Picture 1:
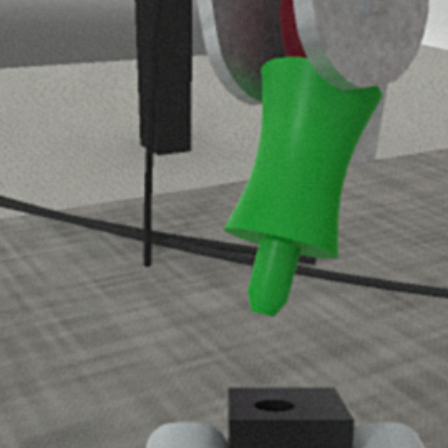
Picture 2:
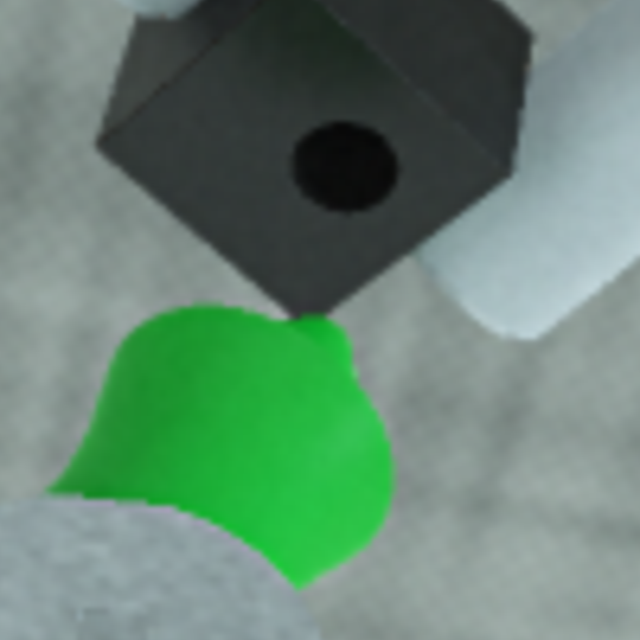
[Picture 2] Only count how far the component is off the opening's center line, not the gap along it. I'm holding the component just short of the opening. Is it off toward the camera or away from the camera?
It's off away from the camera.
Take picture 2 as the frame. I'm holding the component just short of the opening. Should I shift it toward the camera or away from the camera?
I should shift it toward the camera.
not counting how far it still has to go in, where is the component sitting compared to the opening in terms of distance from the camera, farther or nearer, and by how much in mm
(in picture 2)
farther, 2.3 mm
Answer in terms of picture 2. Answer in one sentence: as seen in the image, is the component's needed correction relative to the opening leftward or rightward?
Its needed correction is leftward.
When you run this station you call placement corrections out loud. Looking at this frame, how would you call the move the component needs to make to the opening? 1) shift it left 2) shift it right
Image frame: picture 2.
1
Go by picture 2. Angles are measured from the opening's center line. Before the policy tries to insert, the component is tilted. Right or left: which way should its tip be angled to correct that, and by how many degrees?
Left, 17 degrees
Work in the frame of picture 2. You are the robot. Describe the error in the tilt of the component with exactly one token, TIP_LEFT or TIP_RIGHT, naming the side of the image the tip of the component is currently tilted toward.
TIP_RIGHT
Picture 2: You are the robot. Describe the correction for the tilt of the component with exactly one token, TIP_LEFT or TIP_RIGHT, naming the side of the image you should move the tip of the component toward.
TIP_LEFT
